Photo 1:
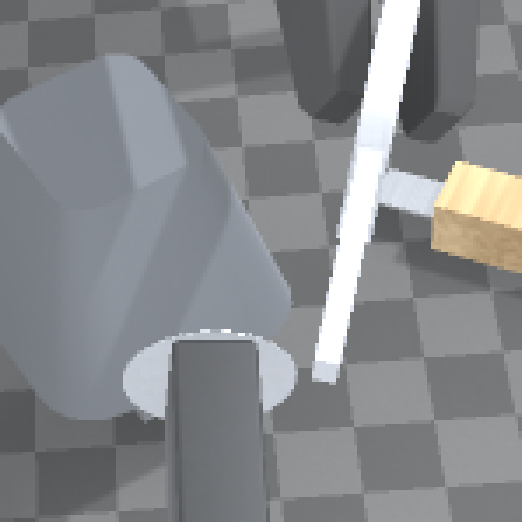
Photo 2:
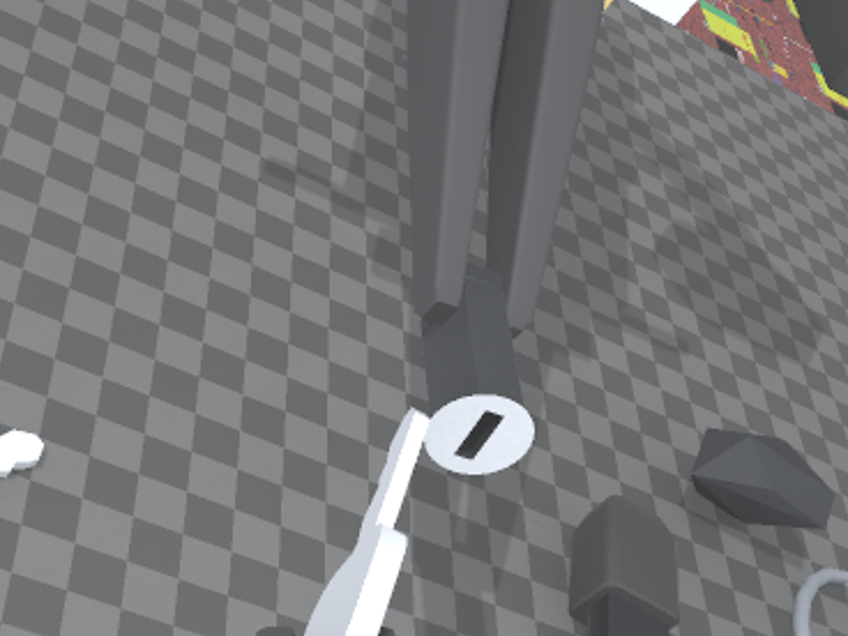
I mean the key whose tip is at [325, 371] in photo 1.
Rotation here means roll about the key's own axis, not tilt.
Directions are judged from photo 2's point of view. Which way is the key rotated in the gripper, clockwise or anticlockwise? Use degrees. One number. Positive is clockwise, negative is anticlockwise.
19

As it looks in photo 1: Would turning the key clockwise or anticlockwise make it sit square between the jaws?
clockwise

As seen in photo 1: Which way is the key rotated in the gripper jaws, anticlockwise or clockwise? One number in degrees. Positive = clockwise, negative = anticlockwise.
-19
